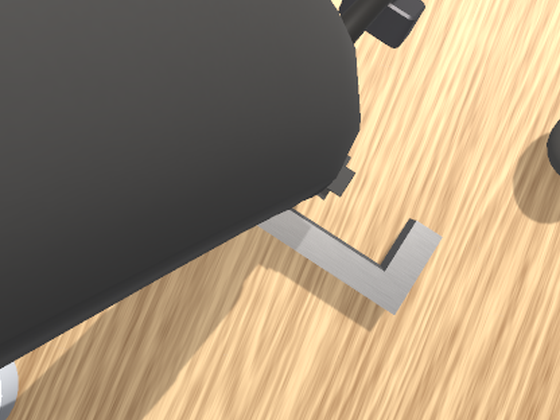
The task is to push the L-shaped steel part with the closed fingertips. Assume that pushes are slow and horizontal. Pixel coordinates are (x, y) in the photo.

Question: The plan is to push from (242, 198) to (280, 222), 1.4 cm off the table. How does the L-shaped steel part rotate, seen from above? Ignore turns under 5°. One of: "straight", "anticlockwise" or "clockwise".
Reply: straight
